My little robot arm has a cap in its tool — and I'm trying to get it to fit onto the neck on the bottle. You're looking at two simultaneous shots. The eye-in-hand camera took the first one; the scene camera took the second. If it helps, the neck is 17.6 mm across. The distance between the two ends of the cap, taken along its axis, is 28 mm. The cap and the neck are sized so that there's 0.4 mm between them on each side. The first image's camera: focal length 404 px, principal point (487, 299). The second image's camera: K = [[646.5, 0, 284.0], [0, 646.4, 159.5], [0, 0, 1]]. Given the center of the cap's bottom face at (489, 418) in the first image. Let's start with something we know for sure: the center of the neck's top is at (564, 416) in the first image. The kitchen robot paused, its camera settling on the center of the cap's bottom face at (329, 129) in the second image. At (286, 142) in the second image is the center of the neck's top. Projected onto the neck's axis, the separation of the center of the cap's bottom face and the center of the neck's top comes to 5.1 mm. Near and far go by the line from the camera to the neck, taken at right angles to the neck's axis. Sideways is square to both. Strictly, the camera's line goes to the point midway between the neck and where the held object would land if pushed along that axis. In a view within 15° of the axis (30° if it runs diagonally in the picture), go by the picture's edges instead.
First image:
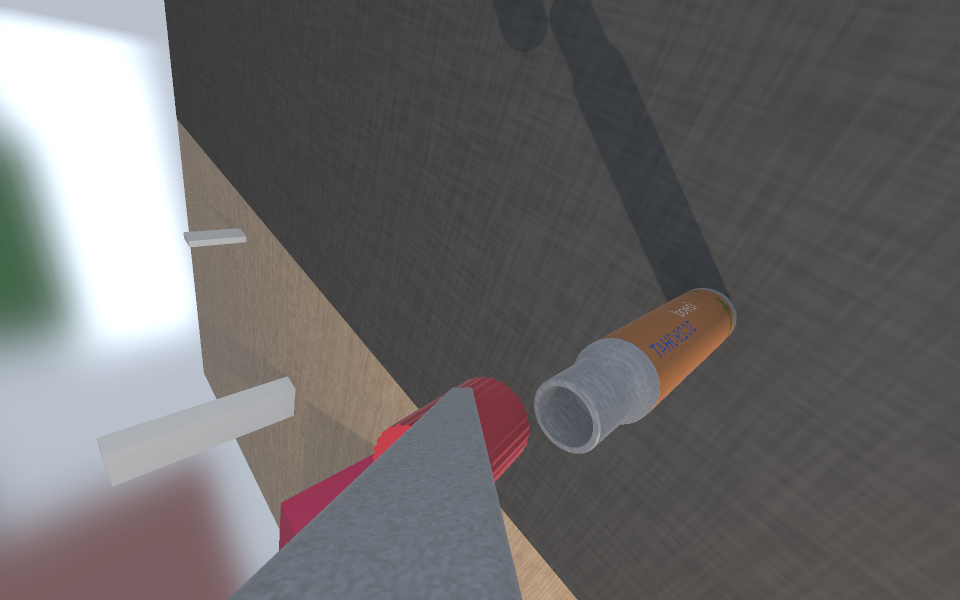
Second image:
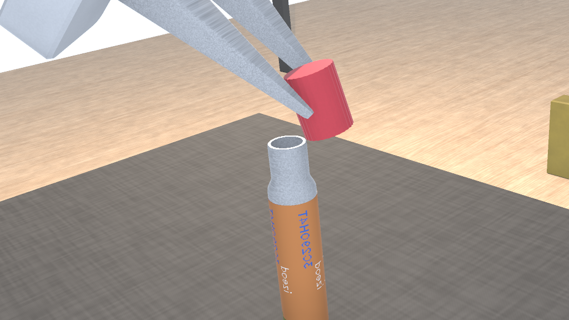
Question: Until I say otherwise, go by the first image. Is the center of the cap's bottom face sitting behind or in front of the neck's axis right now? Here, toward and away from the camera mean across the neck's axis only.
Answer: behind
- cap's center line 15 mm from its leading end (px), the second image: (318, 98)
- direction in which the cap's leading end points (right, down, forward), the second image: [0.34, 0.88, 0.33]
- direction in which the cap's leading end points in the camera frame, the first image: [0.51, -0.16, 0.85]
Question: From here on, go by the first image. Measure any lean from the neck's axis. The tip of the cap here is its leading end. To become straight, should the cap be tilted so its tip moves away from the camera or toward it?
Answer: It should be tilted so its tip moves toward the camera.
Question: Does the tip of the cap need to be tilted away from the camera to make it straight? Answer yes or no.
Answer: no
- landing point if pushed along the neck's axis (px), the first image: (503, 410)
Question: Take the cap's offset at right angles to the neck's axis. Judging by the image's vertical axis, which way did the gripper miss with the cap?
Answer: Up
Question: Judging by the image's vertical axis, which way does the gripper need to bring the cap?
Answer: Down
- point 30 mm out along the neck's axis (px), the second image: (279, 76)
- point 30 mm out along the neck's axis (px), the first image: (467, 486)
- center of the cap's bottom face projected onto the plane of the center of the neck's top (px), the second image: (330, 140)
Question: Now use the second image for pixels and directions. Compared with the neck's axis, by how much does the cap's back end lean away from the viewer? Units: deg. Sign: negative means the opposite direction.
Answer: 1.8
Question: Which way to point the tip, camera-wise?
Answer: Away from the camera.
